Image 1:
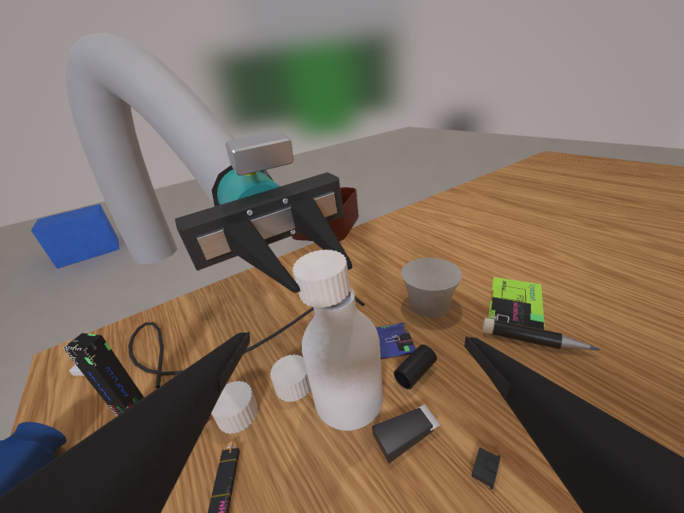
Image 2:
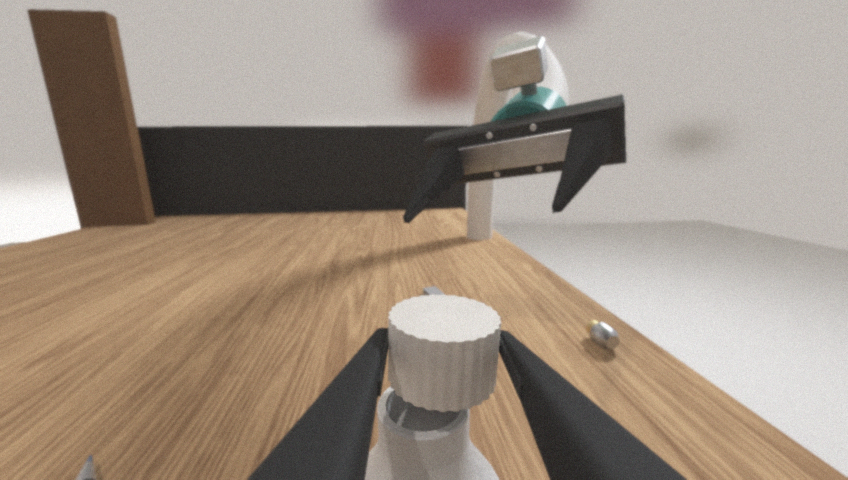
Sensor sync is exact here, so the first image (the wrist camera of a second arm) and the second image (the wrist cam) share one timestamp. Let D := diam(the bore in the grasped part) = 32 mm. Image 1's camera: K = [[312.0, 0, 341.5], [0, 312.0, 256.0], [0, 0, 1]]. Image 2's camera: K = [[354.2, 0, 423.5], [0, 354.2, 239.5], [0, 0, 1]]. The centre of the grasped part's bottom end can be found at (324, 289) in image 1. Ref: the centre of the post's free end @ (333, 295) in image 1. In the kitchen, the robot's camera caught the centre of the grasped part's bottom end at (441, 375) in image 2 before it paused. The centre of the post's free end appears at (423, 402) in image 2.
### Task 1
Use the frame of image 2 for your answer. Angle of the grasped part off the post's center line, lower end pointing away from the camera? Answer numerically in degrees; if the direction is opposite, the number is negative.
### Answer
-1.5
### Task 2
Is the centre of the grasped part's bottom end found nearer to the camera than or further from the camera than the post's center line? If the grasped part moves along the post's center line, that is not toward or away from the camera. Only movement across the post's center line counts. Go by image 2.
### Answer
Further
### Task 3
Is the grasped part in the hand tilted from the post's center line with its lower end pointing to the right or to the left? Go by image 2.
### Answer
Left
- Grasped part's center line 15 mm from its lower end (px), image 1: (321, 272)
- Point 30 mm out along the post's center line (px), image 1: (327, 260)
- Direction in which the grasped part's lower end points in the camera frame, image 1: [0.13, 0.83, 0.54]
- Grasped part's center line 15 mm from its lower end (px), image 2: (443, 334)
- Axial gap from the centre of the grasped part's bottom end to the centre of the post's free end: 9.3 mm
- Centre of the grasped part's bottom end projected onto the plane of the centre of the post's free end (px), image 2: (441, 398)
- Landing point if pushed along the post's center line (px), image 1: (326, 300)
